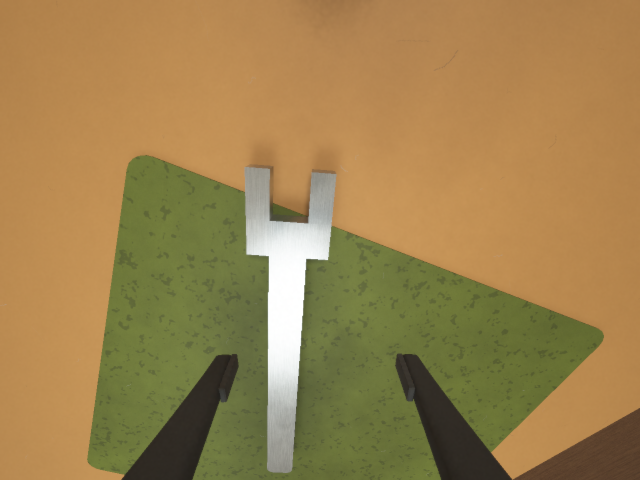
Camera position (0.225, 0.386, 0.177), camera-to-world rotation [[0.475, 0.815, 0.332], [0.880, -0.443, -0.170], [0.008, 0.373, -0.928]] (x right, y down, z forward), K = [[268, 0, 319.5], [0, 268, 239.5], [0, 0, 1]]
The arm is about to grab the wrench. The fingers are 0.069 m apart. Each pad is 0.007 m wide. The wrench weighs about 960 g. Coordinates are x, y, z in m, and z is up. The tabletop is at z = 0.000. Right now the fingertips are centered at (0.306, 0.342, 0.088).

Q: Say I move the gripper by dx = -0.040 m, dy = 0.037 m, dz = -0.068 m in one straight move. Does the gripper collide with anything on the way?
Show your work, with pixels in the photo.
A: Path of the gripper's tip: (317, 359) to (339, 203)
Height above the table: 0.088 m to 0.020 m
Nothing is in the way.
Answer: No.

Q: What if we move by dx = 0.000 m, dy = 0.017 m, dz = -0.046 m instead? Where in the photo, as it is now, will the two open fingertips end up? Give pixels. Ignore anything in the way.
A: (283, 287) and (401, 287)

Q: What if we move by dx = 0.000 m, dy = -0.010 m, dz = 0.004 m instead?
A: (215, 375) and (376, 375)
